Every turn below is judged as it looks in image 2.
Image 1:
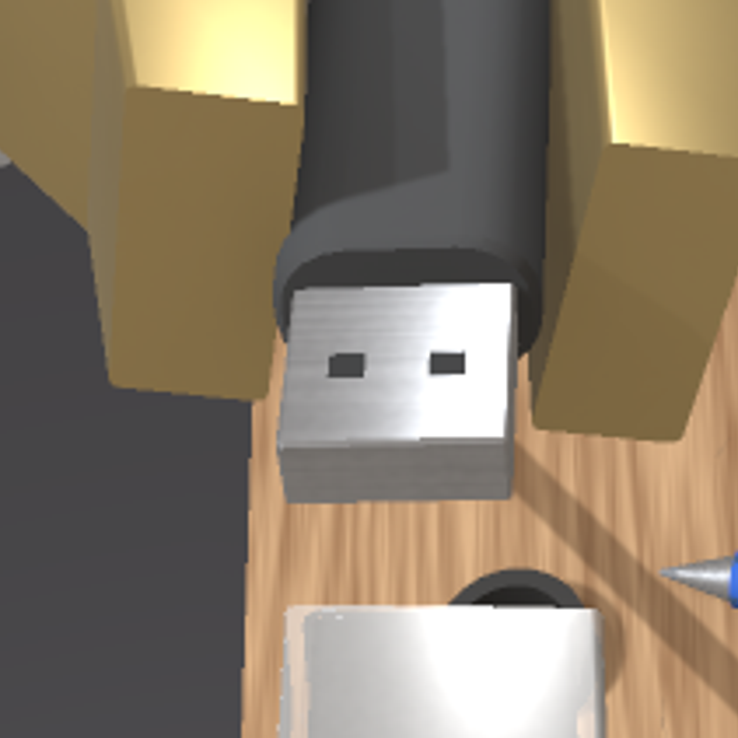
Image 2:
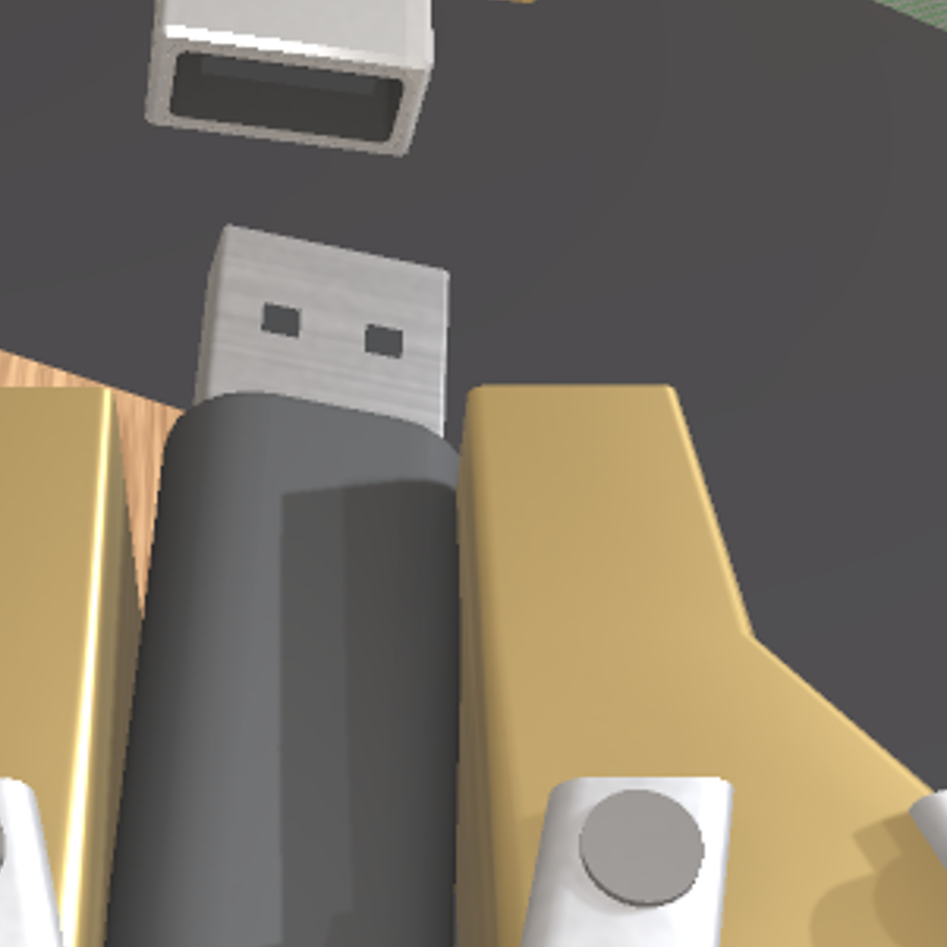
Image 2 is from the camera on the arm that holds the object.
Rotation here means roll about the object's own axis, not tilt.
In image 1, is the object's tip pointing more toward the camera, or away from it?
Toward
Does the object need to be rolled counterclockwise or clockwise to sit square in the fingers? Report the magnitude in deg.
Counterclockwise, 13.5°
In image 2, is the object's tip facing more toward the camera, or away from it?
Away
